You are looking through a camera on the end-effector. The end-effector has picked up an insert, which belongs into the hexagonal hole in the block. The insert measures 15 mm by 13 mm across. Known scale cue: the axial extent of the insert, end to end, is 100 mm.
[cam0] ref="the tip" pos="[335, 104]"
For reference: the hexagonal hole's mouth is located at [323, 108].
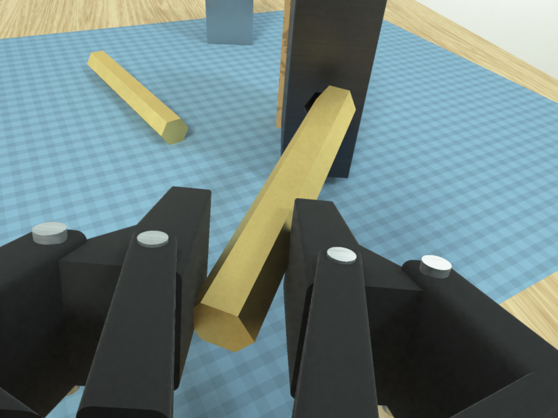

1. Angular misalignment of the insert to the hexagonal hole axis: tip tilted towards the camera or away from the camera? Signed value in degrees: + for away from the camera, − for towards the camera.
5
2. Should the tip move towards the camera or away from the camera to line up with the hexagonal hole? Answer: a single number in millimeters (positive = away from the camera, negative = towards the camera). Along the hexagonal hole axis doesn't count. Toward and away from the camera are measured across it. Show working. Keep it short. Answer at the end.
Tip at [335, 104], hexagonal hole at [323, 108]
Gap along the axis ≈ 13.3 mm
Pushed straight in, it lands at [332, 88]
Its miss has a component of 18.3 px towards the camera
Scale that way ≈ 2.32 px/mm
Offset = 18.3 / 2.32 = 7.9 mm
Answer: 7.9
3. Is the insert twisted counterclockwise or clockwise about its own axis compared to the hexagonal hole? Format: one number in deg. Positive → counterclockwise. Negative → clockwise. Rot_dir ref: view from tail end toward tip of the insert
-3
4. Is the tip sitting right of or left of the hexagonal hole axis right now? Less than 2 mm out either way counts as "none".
Right
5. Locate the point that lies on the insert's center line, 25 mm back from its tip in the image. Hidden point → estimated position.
[318, 138]
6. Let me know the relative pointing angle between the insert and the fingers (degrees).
27
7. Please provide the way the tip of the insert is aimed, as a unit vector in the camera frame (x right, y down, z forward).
[0.32, -0.61, 0.72]
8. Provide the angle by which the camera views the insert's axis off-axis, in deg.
28
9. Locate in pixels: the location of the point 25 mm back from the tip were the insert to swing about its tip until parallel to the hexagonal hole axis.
[342, 141]
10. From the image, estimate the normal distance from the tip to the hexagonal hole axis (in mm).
9.4
